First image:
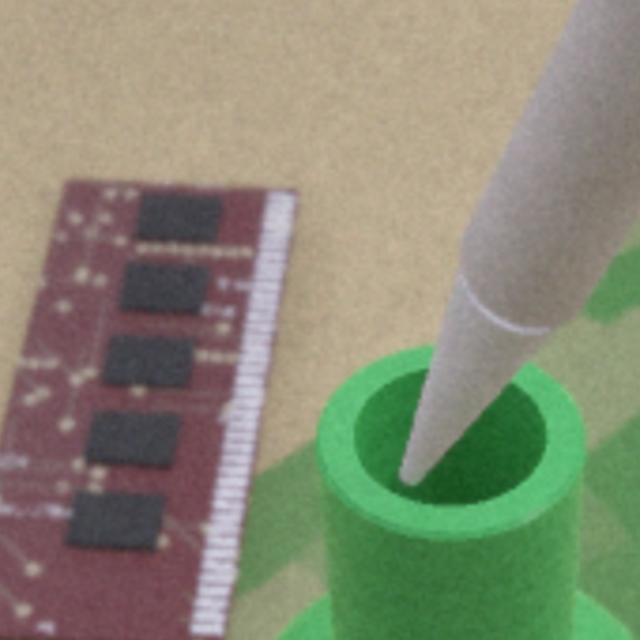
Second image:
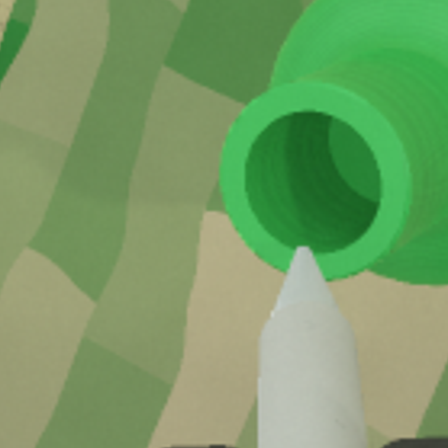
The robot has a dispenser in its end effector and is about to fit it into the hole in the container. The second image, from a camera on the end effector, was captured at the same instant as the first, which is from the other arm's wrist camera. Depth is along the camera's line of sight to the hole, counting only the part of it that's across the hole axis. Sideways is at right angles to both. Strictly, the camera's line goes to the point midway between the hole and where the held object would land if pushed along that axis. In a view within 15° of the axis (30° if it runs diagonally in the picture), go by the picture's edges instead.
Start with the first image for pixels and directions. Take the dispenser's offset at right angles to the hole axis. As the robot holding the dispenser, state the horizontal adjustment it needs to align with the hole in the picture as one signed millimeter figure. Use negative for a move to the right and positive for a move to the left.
-2.9 mm

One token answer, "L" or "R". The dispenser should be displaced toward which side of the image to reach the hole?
R

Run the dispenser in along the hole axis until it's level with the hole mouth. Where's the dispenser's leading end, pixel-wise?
(410, 494)

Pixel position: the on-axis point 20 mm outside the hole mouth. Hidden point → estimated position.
(446, 194)

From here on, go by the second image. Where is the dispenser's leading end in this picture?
(303, 253)

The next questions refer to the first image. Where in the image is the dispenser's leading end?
(409, 475)

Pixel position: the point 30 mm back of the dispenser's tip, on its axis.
(561, 201)

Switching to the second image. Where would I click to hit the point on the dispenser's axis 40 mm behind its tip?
(311, 425)

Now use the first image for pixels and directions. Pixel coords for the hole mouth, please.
(450, 434)

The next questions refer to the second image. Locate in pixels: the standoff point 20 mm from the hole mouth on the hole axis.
(227, 227)

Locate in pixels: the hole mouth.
(312, 182)

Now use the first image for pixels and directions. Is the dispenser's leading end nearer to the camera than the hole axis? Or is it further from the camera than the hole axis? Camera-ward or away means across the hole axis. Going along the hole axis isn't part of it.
Nearer

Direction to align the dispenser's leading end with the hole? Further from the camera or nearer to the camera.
Further

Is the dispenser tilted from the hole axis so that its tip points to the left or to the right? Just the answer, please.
Left

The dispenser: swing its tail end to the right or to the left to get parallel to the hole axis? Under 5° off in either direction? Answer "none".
Left

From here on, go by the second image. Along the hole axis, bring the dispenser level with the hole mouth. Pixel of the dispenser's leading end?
(310, 248)

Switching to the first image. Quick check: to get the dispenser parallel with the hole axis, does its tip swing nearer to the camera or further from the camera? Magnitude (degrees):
Nearer, 14.7°

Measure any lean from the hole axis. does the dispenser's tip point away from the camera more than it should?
yes

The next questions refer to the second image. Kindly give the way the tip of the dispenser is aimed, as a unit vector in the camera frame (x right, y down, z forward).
[0.04, -0.26, 0.96]
